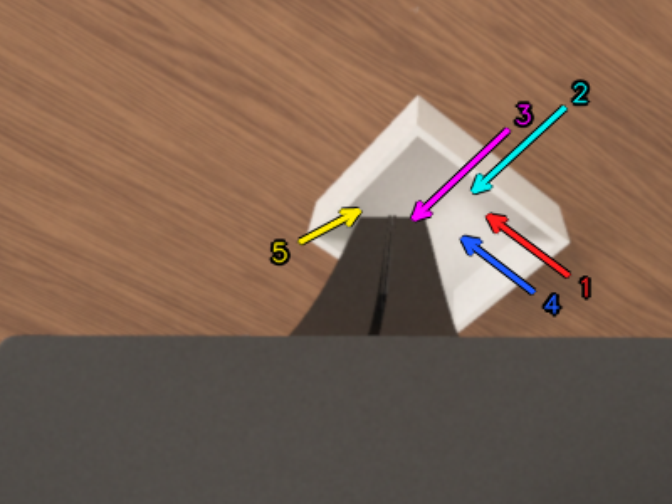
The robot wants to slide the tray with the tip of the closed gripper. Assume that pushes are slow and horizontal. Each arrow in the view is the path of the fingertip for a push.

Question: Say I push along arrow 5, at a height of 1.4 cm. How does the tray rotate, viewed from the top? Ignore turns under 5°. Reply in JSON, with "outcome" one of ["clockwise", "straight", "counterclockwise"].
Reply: {"outcome": "clockwise"}
